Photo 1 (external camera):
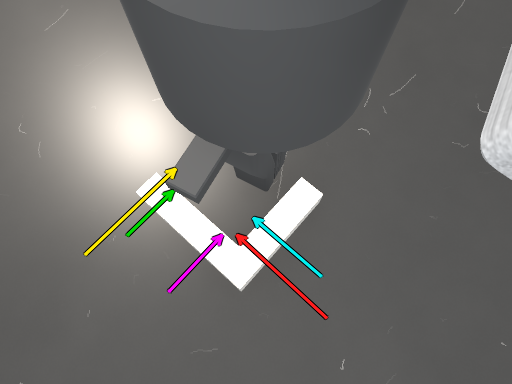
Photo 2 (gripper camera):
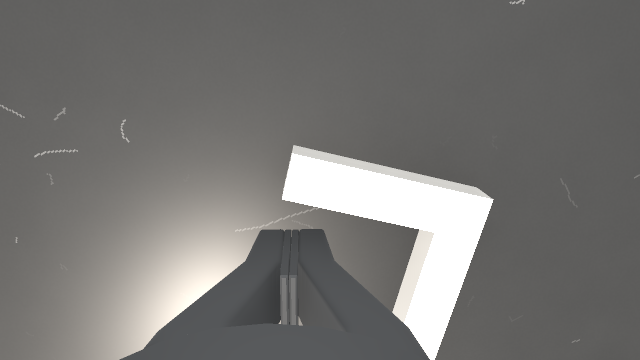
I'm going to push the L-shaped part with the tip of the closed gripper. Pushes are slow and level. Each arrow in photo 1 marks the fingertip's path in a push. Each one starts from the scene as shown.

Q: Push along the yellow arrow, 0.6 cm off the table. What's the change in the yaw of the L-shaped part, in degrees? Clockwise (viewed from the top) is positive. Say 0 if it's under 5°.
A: 34

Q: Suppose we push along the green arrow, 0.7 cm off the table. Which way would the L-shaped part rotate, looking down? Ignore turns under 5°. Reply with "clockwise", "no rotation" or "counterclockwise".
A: clockwise
